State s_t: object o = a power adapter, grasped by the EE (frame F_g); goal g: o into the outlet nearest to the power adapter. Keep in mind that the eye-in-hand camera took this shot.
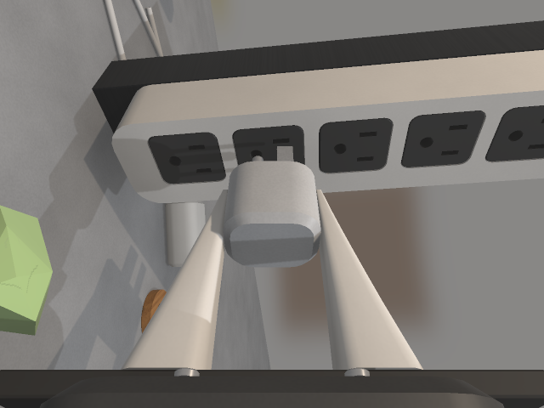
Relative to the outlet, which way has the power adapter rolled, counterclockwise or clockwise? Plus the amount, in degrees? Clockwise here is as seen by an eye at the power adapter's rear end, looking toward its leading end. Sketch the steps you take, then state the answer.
Across its leading end, its midline runs from (252, 159) to (291, 159)
Matched to the outlet, that would run from (252, 161) to (291, 158)
So it's rolled about 5° clockwise
Final answer: clockwise, 5°
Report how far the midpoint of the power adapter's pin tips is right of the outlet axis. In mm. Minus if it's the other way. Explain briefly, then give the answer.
Leading end at (272, 159), outlet at (270, 154)
Gap along the axis ≈ 4.0 mm
Pushed straight in, it lands at (272, 153)
Its miss has a component of 2.0 px right
Scale that way ≈ 2.36 px/mm
Offset = 2.0 / 2.36 = 0.8 mm
Final answer: +0.8
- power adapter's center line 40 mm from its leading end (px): (272, 234)
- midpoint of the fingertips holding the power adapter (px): (271, 194)
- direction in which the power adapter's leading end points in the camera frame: [0.00, -0.72, 0.70]
